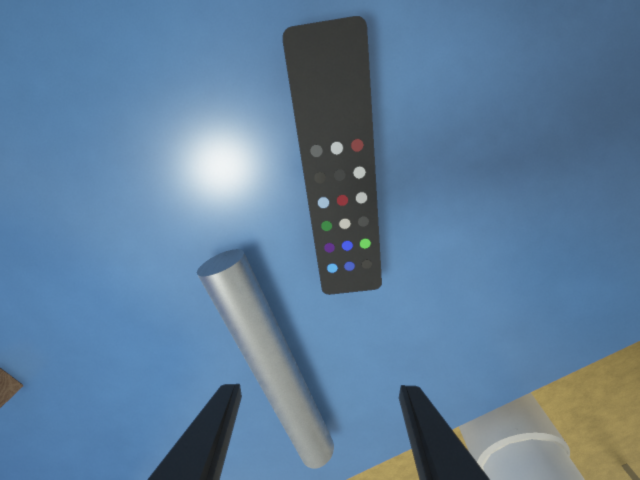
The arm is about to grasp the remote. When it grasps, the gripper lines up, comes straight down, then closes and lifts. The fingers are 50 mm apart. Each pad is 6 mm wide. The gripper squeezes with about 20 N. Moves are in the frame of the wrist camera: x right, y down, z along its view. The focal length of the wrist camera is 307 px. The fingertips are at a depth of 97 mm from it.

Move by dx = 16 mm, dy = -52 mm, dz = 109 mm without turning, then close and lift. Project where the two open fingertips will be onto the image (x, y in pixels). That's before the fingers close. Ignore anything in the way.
(307, 232) and (381, 233)

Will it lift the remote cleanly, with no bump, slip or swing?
Yes.

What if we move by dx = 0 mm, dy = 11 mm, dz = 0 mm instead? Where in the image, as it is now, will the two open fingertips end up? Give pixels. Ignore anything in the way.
(241, 422) and (399, 424)

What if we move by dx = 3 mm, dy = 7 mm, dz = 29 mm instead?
(266, 372) and (387, 373)
